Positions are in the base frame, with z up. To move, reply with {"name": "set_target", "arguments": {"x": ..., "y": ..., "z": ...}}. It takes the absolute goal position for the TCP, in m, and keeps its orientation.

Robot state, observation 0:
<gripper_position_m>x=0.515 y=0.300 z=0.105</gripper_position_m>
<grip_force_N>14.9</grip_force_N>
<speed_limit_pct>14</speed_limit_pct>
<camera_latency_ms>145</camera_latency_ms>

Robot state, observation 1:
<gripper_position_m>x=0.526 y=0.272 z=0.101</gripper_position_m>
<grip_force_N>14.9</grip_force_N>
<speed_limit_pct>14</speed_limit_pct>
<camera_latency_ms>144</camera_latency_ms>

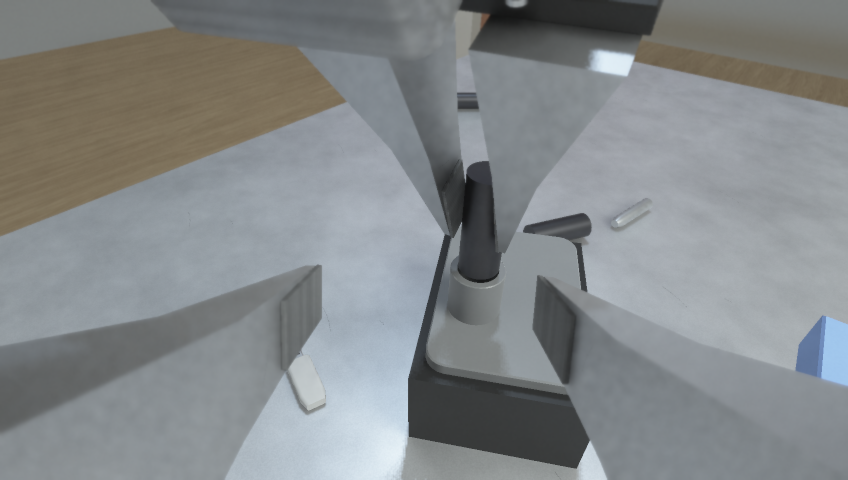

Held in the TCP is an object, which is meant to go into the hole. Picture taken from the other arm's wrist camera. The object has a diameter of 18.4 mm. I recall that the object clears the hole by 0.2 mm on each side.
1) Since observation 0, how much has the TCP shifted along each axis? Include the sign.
x=0.011 y=-0.028 z=-0.004
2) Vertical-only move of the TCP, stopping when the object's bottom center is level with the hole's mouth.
{"name": "set_target", "arguments": {"x": 0.526, "y": 0.272, "z": 0.099}}
